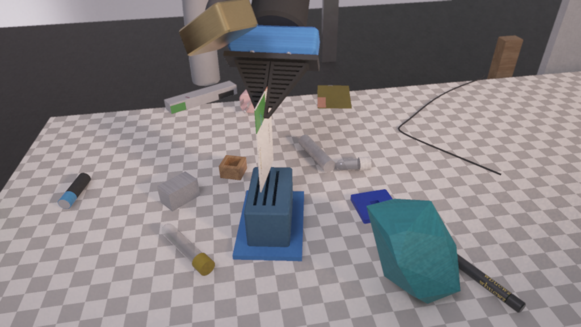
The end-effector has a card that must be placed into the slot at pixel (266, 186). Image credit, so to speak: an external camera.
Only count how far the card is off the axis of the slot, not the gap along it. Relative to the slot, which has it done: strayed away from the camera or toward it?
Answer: away
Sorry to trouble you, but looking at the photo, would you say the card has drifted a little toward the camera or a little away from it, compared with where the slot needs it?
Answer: away
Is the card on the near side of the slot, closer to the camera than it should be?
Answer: No
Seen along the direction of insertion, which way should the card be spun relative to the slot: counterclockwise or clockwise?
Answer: It should be spun counterclockwise.
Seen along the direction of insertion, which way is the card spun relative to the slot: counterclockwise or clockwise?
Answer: It's spun clockwise.
